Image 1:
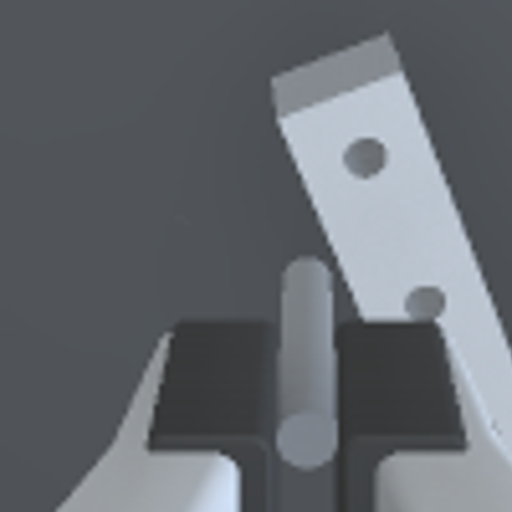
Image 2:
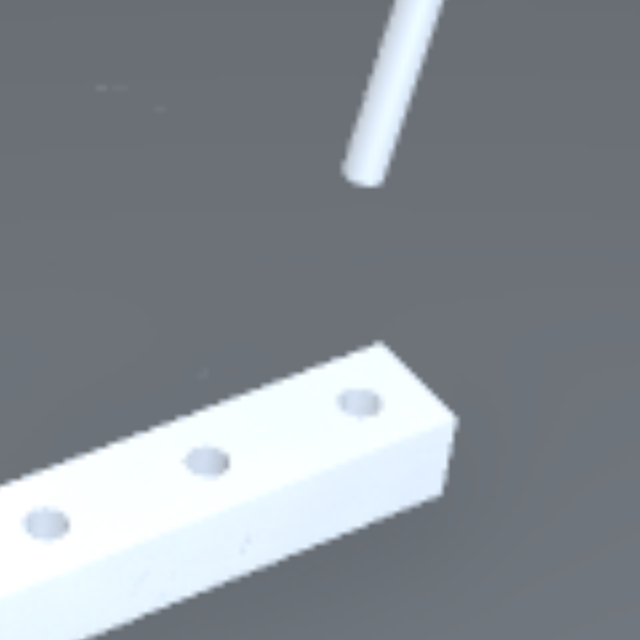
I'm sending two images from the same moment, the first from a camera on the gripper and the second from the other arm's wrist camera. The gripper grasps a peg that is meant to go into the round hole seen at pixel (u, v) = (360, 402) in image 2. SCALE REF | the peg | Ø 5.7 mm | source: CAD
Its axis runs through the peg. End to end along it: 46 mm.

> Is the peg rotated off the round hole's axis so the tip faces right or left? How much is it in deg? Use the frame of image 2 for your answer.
Left, 8 deg

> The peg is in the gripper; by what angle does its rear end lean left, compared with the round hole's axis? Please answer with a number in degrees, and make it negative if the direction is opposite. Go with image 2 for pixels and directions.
-8
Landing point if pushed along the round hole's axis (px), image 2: [337, 353]

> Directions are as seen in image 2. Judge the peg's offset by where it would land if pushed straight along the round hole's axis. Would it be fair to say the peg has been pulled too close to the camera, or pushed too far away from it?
pushed

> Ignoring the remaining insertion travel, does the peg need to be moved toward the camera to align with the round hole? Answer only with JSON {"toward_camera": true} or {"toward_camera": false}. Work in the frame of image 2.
{"toward_camera": true}

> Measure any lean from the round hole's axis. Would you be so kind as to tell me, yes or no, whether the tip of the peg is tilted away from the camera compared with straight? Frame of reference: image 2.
No
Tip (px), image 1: [307, 280]
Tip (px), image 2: [362, 174]
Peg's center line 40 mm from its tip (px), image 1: [307, 413]
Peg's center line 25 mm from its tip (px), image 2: [415, 9]

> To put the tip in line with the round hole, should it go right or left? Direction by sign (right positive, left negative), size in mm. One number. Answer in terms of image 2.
4.2

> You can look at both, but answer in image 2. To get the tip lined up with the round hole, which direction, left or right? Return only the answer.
Right
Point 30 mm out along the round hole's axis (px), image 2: [385, 236]
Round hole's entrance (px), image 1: [365, 158]
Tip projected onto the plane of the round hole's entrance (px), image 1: [289, 165]
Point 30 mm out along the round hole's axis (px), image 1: [392, 261]

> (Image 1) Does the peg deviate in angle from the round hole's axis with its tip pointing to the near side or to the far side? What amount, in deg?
Far side, 11 deg

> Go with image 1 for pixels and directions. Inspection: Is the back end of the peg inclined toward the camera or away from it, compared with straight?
The back end is inclined 11° toward the camera.

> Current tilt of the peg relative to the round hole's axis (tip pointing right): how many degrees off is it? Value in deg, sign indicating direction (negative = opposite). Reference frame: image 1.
2
